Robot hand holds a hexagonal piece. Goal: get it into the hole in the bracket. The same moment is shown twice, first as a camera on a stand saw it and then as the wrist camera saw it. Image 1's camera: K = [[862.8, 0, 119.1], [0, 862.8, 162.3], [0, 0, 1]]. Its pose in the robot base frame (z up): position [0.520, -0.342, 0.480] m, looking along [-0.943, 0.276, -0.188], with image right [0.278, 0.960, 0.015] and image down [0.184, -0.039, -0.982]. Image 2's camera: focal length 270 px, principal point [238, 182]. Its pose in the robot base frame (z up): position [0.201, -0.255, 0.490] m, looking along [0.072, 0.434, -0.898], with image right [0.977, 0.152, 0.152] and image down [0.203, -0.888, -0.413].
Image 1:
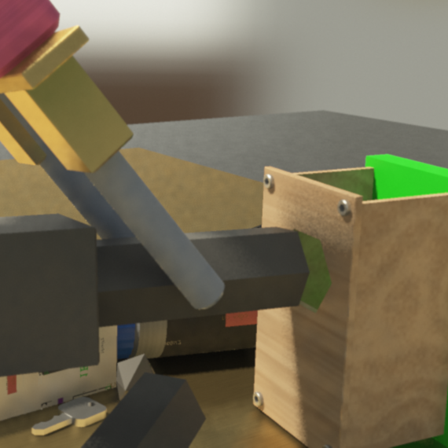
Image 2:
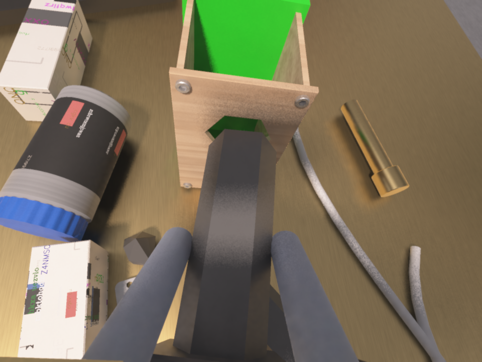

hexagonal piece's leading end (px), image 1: [287, 265]
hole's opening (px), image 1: [304, 270]
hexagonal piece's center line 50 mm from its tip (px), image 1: [175, 275]
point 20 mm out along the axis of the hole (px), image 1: [264, 275]
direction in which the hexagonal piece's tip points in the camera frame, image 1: [0.95, -0.04, 0.32]
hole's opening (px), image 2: [238, 135]
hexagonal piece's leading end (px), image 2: [242, 148]
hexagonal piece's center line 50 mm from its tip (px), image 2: [231, 245]
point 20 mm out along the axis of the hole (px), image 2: [237, 168]
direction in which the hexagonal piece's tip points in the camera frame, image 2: [0.10, -0.89, 0.44]
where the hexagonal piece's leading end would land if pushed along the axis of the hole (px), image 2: [242, 131]
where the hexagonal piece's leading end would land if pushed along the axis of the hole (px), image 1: [307, 262]

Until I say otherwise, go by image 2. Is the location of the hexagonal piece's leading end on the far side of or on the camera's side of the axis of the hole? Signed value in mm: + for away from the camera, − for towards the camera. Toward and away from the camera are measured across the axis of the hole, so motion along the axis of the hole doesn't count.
-3.6

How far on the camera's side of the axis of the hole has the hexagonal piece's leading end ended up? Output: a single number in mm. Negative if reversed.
3.6

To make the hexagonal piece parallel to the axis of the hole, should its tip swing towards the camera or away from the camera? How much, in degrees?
towards, 1°

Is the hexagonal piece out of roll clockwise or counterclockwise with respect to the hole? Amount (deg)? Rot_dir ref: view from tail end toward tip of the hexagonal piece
counterclockwise, 8°

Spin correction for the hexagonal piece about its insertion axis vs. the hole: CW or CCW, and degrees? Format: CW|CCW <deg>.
CW 8

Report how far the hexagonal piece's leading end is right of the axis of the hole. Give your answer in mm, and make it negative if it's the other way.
2.4

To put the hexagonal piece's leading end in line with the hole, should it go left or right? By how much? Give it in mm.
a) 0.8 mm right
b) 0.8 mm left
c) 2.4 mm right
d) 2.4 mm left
d

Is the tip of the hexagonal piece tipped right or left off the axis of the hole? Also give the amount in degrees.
right, 5°

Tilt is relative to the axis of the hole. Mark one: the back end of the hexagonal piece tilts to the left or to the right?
left

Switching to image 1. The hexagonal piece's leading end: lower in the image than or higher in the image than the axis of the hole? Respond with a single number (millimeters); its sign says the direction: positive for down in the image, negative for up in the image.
-3.0
